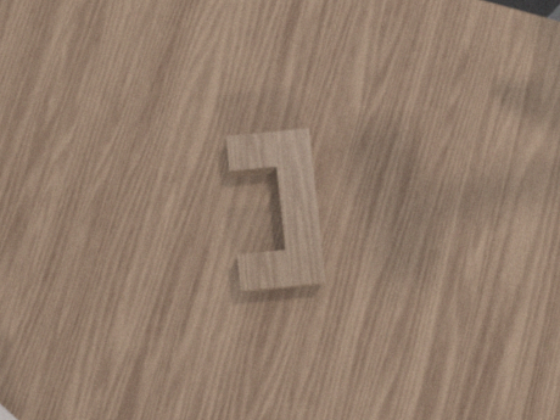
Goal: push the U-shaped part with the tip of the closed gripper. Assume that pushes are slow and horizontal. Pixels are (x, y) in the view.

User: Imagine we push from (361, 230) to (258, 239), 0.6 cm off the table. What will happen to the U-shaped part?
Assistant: It slides, and turns clockwise by about 35° (seen from above).
